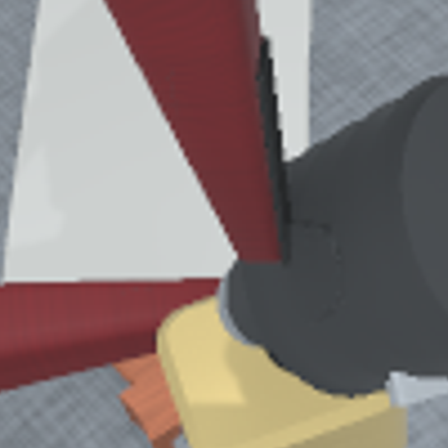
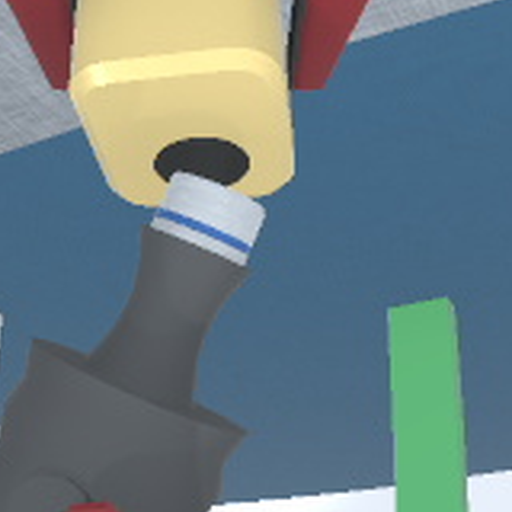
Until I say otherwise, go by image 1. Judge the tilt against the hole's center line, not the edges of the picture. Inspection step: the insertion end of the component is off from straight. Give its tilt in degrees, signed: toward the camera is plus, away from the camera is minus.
-26°
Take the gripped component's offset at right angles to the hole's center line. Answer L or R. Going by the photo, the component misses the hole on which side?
L
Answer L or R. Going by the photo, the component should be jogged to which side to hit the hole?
R
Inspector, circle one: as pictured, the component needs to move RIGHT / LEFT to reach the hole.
Right
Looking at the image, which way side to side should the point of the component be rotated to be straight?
Right
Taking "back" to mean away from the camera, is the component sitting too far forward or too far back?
too far back
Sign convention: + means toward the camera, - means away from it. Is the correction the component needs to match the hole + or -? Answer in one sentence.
The correction is +.
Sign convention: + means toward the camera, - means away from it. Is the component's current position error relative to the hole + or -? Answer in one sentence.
The error is -.
